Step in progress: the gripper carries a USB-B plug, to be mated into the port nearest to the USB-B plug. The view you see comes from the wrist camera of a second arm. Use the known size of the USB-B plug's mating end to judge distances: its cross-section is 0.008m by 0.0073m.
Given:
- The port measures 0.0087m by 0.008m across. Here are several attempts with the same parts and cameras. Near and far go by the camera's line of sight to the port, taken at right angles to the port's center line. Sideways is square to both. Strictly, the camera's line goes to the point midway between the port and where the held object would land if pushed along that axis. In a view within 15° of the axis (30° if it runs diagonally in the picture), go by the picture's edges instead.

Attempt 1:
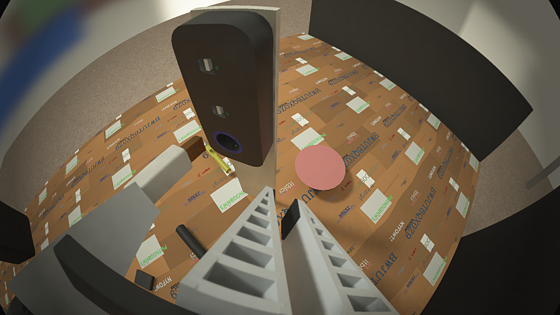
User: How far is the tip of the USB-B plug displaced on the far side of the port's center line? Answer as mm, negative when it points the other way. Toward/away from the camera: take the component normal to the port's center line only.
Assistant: 0.3
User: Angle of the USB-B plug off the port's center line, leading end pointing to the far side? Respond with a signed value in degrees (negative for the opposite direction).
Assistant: 4.5
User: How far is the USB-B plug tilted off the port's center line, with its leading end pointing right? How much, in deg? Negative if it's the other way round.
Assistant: 14.7
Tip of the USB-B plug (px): x=199, y=141
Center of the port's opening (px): x=217, y=111
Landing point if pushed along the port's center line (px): x=220, y=113

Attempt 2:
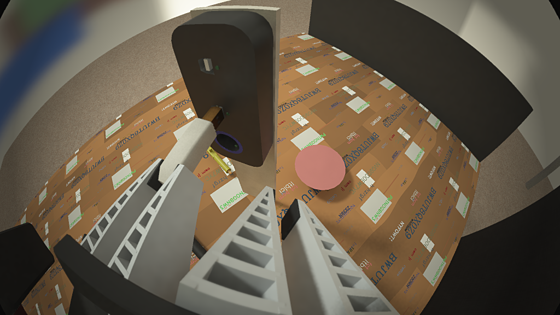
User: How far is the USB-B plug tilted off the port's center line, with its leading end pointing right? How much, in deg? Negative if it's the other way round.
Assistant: -0.1
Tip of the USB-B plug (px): x=217, y=111
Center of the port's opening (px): x=217, y=111
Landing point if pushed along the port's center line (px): x=218, y=111

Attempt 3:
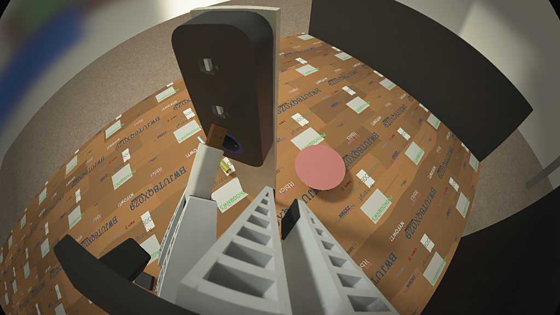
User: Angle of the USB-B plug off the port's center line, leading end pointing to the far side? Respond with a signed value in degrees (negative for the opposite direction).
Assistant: -27.4
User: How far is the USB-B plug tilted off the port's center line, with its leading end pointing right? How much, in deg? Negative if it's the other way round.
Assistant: -17.3
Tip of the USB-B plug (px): x=218, y=125
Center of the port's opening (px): x=217, y=111
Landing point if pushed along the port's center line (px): x=225, y=116

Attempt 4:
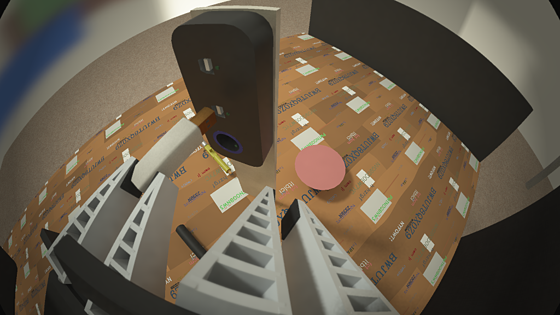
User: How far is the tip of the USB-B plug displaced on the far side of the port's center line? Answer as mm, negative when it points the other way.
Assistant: -9.4
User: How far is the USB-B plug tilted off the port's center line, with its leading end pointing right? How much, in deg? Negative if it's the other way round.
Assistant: 9.2
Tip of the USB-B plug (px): x=210, y=113
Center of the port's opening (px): x=217, y=111
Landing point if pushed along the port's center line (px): x=220, y=101

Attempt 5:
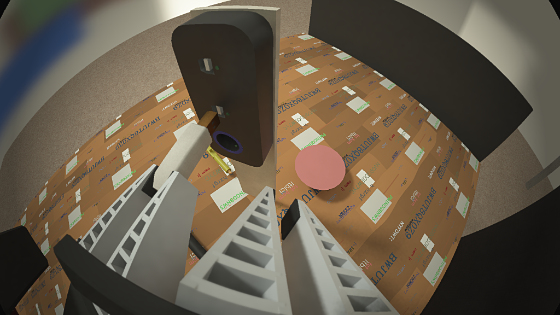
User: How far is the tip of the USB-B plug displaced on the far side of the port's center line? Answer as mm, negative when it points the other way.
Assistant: -0.3
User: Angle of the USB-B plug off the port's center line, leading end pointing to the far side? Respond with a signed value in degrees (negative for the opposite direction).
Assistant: -0.4
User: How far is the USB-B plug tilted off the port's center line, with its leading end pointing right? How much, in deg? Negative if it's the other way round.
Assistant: 0.2
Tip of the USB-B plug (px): x=213, y=116
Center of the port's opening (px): x=217, y=111
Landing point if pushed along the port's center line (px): x=217, y=110

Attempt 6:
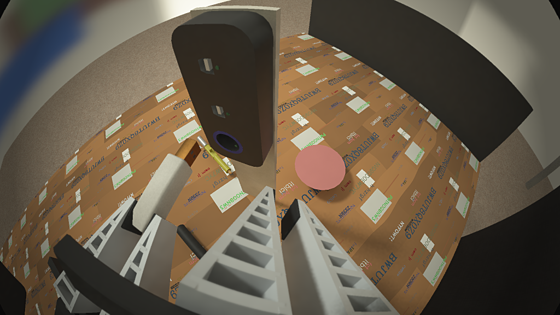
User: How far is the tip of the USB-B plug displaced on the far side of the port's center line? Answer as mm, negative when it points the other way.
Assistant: -0.2
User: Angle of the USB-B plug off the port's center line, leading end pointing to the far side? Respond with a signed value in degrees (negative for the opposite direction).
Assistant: -0.1
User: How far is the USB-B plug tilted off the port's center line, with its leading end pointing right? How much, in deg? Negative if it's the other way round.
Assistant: 0.1
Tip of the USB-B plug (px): x=193, y=143
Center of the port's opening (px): x=217, y=111
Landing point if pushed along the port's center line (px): x=217, y=111

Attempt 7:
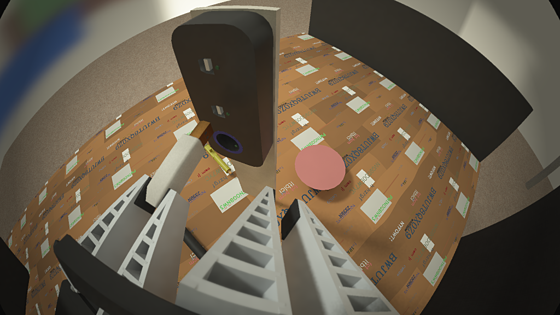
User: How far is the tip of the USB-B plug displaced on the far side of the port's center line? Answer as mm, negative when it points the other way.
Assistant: 0.0
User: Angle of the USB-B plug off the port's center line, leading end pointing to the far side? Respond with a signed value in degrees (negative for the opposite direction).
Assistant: 0.0
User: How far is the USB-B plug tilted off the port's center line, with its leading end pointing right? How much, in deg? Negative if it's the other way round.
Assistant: 0.0
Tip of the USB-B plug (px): x=206, y=125
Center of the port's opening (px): x=217, y=111
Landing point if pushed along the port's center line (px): x=217, y=111

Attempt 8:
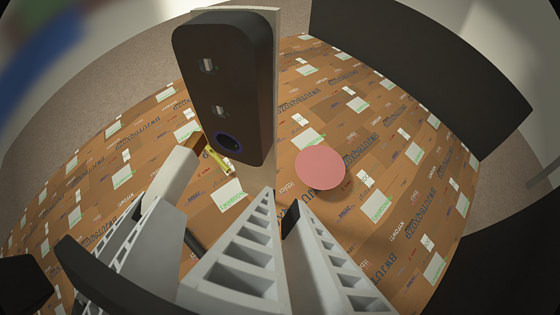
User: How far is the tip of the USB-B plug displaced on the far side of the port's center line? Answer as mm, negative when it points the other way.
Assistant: 1.2
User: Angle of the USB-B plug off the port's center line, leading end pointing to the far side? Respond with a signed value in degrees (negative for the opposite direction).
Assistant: 3.4
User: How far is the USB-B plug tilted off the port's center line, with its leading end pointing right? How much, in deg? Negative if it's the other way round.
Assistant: -0.6
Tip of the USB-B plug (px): x=200, y=135
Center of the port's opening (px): x=217, y=111
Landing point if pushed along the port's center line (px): x=217, y=112
